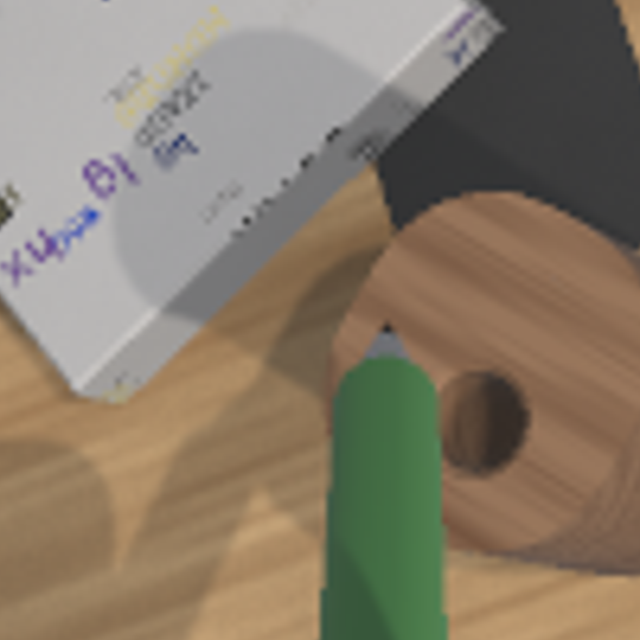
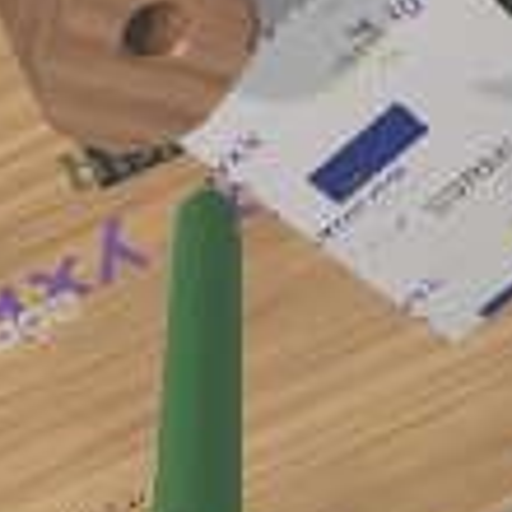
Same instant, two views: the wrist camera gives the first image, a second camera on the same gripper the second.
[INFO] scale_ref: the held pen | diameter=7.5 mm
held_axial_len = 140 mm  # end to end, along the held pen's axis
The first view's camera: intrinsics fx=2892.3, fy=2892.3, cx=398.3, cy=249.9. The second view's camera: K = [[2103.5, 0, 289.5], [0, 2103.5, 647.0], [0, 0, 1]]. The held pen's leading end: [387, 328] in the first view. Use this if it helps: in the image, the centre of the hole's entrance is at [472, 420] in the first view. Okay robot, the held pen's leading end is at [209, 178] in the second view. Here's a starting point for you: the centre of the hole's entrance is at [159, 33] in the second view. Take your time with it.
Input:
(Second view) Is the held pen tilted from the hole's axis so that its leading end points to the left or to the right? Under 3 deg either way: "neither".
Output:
Right
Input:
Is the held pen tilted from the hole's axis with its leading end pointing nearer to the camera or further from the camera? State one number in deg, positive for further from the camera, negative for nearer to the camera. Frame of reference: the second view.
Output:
33
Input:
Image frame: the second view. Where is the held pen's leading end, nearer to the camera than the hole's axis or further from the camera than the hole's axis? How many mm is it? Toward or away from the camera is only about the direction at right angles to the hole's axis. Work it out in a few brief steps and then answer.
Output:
The second view: leading end at [209, 178], hole at [159, 33]
The first view: leading end at [387, 328], hole at [472, 420]
Let g be the gap along the axis, d the offset away from the second view's camera, and s the offset to the right in the second view
s ≈ -2.6 mm
In the second view it looks 17.8 mm out along the axis: 0.7 g + 0.72 d = 17.8
In the first view it looks -5.0 mm across the axis (down is positive): -0.77 d + 0.63 s = -5.0
Solving: g = 20.9 mm, d = 4.4 mm
Final answer: 4.4 mm further
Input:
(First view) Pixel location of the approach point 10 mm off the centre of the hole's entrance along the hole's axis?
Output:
[429, 407]
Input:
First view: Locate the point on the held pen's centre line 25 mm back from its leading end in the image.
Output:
[385, 445]
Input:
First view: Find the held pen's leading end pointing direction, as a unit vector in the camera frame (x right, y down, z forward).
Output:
[0.00, -0.30, 0.95]
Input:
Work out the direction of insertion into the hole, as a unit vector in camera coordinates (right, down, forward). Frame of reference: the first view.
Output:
[0.37, 0.15, 0.92]
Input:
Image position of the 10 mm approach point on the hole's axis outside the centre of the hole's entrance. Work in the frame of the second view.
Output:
[186, 85]
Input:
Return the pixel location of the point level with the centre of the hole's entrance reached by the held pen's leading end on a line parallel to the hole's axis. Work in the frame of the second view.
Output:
[152, 65]
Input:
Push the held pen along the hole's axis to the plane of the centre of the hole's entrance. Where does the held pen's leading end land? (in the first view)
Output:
[481, 361]
